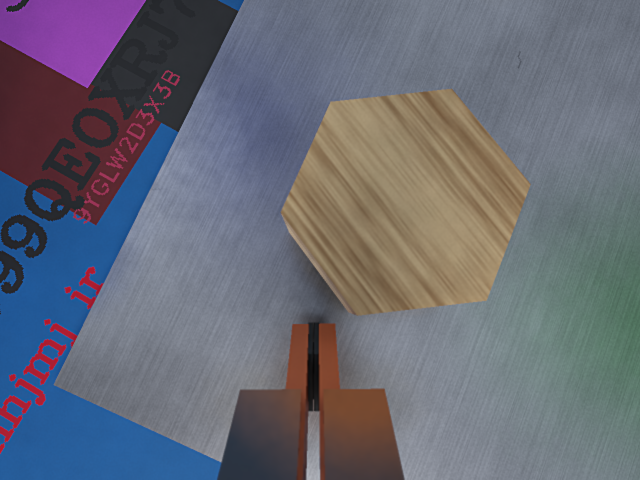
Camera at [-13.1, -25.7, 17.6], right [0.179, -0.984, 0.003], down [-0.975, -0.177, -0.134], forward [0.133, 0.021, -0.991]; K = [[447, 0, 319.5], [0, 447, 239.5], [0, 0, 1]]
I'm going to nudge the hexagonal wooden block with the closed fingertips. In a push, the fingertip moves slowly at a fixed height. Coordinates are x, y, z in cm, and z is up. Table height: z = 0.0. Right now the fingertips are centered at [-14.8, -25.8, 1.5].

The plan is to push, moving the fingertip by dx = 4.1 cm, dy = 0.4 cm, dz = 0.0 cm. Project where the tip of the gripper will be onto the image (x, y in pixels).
[324, 233]

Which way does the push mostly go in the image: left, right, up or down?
up

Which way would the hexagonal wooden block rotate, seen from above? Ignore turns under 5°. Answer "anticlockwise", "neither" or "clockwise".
clockwise

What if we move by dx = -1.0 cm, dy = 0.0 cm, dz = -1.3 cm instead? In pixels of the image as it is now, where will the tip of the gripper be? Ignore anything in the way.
[309, 372]

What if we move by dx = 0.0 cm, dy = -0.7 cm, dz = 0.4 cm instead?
[332, 354]

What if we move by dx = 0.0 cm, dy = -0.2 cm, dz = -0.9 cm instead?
[319, 347]

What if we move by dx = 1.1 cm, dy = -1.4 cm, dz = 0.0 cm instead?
[357, 325]
